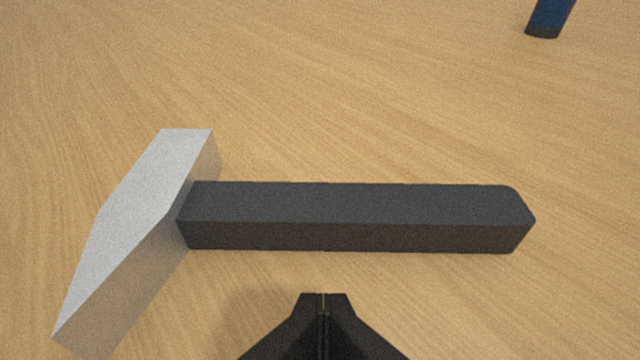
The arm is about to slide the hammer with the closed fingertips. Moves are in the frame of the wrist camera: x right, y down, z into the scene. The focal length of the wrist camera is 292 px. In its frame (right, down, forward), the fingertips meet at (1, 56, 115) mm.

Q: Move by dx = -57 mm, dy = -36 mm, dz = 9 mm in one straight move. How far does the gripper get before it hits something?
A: All the way

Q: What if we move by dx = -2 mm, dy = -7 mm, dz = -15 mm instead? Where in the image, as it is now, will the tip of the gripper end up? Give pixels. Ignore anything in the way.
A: (316, 324)

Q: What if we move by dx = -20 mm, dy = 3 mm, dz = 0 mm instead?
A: (271, 329)
